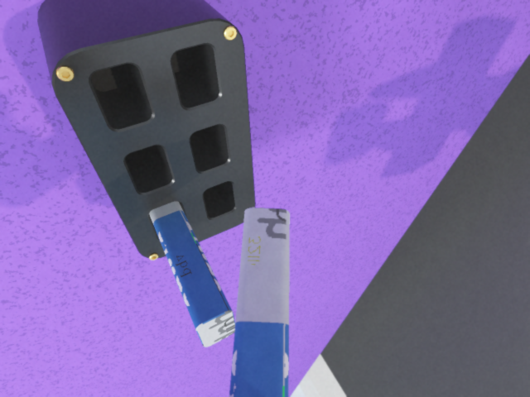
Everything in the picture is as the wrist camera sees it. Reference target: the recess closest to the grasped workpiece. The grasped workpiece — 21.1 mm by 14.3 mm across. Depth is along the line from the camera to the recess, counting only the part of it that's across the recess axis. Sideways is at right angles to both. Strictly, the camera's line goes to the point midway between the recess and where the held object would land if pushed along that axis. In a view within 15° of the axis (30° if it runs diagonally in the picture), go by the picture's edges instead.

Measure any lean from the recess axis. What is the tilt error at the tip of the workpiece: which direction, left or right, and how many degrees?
Right, 32°
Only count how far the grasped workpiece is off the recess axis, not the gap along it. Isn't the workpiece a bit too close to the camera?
Yes
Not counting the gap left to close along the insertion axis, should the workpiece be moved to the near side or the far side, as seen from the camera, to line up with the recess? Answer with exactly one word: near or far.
far
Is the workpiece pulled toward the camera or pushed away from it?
pulled
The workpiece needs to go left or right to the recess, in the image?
Left
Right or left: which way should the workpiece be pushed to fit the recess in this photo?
It should be pushed to the left.
